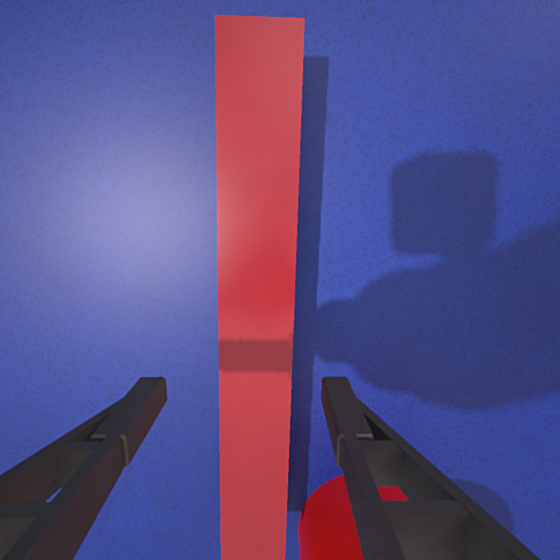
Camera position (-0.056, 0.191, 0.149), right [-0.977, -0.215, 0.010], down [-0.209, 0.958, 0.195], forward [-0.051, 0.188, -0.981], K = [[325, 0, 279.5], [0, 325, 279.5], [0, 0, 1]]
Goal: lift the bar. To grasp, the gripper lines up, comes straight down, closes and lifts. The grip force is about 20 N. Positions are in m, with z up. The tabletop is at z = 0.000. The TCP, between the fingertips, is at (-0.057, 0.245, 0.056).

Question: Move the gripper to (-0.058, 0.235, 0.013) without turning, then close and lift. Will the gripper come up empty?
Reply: No.

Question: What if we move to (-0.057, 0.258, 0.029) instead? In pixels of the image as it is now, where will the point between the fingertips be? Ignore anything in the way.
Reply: (244, 381)

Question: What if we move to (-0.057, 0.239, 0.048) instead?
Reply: (249, 361)
